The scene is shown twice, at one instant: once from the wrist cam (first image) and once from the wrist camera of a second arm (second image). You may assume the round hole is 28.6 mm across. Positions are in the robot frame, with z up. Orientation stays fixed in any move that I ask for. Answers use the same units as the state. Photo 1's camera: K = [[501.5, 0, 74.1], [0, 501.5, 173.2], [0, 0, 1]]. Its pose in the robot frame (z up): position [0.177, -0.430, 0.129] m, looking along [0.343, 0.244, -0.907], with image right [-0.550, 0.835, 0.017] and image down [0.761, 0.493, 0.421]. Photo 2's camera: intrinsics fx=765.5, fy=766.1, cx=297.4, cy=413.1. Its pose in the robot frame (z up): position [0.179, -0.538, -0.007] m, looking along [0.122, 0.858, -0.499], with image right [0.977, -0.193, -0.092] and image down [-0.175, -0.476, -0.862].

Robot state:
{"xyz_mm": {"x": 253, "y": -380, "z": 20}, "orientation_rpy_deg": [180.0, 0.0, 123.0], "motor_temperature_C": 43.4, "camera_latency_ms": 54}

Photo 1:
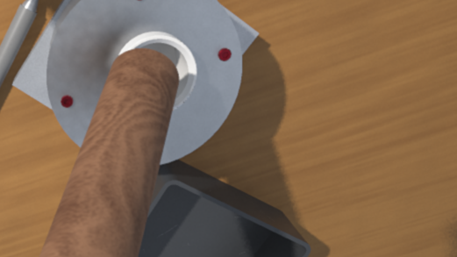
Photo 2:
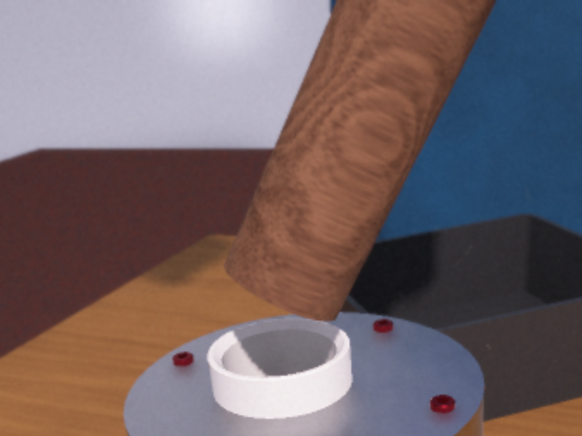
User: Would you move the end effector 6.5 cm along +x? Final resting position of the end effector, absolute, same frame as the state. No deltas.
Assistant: {"x": 318, "y": -380, "z": 20}
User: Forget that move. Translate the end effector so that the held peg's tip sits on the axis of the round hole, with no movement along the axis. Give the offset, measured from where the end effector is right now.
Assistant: {"x": -1, "y": 9, "z": 0}
